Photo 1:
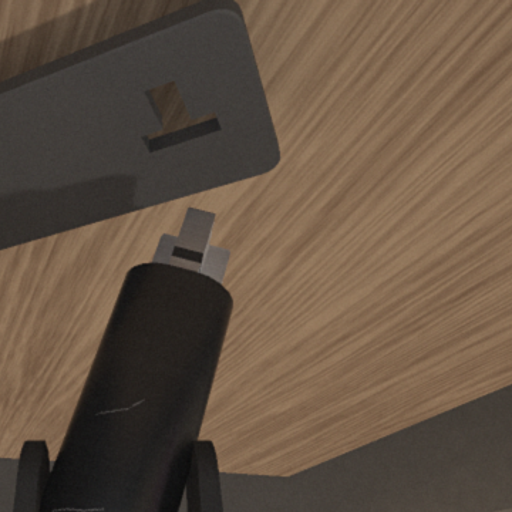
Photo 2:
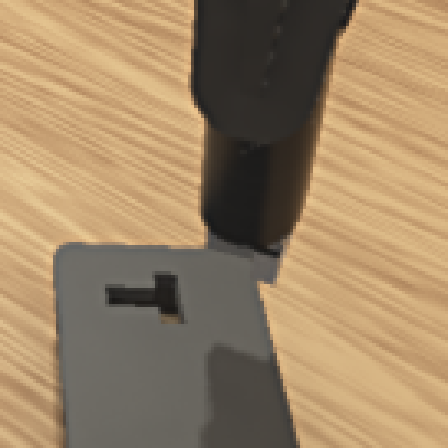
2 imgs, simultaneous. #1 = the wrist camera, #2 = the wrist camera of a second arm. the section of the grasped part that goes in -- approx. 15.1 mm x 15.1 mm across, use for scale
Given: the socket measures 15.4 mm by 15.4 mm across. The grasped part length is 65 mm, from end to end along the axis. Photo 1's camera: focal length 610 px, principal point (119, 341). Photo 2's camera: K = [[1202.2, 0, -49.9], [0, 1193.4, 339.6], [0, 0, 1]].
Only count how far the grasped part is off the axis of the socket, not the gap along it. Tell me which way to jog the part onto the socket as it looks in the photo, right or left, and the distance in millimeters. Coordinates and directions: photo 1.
Left, 2.9 millimeters

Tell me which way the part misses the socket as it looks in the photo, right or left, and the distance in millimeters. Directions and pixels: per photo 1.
Right, 2.9 millimeters

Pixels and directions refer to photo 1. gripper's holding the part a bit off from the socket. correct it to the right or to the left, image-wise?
to the left

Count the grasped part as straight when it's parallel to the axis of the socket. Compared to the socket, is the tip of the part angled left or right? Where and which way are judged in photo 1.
Right.

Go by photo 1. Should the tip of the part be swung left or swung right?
It should be swung left.

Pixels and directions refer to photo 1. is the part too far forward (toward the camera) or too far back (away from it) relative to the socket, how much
too far back, 17.4 mm

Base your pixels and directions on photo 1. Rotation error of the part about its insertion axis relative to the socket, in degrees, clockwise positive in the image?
+24

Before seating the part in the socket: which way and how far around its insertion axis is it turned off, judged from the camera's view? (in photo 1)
clockwise 24°

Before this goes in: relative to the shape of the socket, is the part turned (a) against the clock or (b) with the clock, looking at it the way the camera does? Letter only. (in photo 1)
b

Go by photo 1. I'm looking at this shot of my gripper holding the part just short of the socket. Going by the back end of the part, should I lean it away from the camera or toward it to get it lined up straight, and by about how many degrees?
Away from the camera, 6°

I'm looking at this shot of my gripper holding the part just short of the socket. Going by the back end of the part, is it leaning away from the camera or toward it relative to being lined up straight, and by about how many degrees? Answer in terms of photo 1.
Toward the camera, 6°
